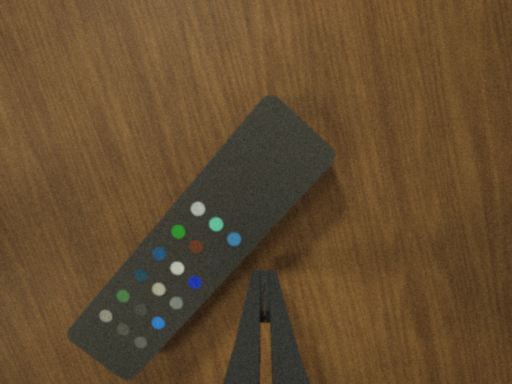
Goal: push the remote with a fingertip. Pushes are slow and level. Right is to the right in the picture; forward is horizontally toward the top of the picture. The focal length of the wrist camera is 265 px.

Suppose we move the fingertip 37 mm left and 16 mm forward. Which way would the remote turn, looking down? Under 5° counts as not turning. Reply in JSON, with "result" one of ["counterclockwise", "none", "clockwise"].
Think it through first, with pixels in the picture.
The push goes from (264, 275) to (197, 246).
In the picture, it goes mostly left.
The center of mass is at (196, 245).
The push's line passes through the center of mass.
Pushing left, through the center of mass, slides it with almost no turn.
Answer: {"result": "none"}

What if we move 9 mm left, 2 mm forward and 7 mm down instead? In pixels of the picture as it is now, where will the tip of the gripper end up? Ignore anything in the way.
(248, 266)
